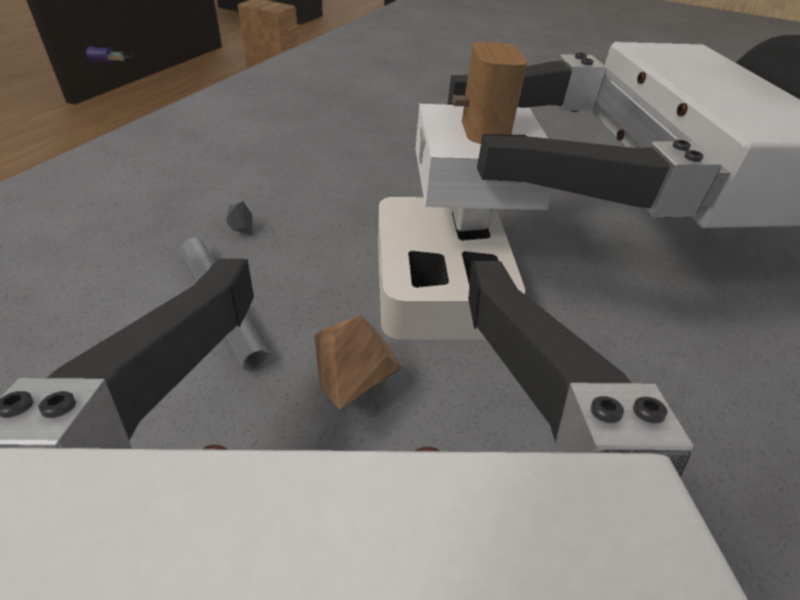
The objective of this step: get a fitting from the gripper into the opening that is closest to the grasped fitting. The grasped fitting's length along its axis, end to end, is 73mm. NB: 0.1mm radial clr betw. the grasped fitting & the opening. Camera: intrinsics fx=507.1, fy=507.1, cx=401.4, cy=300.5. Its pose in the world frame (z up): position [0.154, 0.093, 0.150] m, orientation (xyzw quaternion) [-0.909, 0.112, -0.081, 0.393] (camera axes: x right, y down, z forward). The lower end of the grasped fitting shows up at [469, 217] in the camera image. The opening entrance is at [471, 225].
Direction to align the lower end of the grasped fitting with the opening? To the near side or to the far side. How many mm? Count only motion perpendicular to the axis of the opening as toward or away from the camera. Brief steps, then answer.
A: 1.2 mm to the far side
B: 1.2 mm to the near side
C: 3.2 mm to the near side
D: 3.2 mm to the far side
Leading end at [469, 217], opening at [471, 225]
Gap along the axis ≈ 2.3 mm
Pushed straight in, it lands at [468, 221]
Its miss has a component of 3.8 px to the far side
Scale that way ≈ 1.17 px/mm
Offset = 3.8 / 1.17 = 3.2 mm
Answer: C
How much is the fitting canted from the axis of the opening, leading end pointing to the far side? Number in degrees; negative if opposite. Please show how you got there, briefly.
If it were straight, the fitting would be seen about 58° from end-on
It's seen about 58° from end-on
Its upper end leans 58 - 58 = 0°
Answer: 0
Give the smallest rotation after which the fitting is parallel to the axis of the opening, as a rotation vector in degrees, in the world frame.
[0, 0, 0]
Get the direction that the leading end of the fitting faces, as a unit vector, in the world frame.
[0.00, 0.00, -1.00]
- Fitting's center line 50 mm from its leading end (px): [488, 112]
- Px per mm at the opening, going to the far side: 1.2
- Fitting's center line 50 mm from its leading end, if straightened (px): [487, 112]
